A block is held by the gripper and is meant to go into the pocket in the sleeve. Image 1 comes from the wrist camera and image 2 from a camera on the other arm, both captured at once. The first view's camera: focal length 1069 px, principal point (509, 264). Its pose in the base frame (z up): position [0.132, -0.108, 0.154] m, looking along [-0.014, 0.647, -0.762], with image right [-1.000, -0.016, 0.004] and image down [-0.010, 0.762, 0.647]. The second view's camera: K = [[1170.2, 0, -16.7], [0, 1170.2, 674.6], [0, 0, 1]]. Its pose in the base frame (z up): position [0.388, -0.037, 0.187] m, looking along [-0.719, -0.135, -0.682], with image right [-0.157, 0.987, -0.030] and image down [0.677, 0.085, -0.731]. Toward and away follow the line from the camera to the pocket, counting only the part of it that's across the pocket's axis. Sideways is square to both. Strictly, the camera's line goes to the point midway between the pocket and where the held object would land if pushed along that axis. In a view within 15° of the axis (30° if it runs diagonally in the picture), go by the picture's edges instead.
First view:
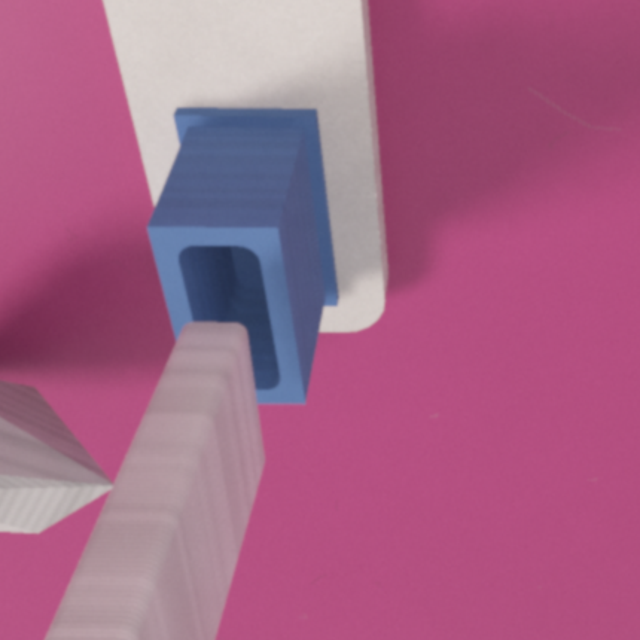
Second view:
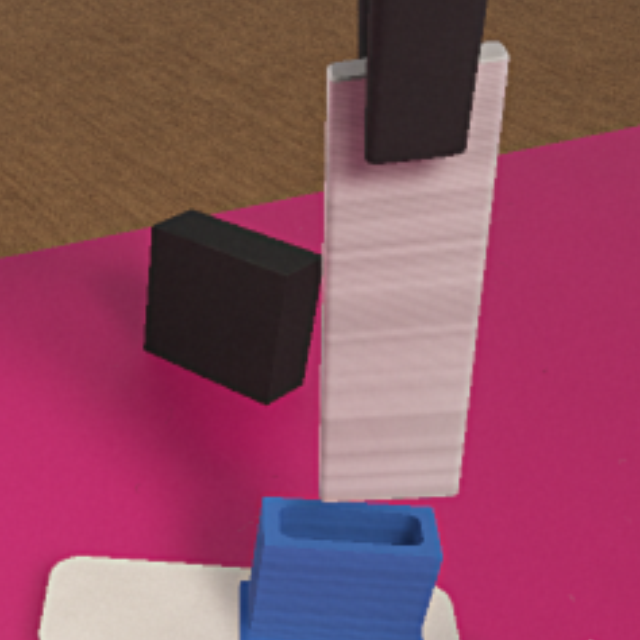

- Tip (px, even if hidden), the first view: (226, 396)
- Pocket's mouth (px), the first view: (232, 322)
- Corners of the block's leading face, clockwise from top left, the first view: (185, 323), (243, 323), (263, 463), (210, 462)
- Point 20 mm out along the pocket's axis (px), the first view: (203, 422)
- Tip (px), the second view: (386, 488)
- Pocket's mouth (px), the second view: (349, 525)
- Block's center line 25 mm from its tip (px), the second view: (393, 381)
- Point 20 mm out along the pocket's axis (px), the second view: (367, 445)
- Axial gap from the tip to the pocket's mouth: 9.9 mm
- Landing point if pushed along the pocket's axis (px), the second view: (377, 527)
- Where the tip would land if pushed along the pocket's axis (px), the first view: (238, 348)

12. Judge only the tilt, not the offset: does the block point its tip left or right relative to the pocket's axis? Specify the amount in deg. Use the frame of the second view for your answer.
8° right

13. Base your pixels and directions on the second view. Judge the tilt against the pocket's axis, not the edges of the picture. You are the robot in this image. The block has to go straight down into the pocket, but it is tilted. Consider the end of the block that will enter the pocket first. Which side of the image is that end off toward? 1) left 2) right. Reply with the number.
2
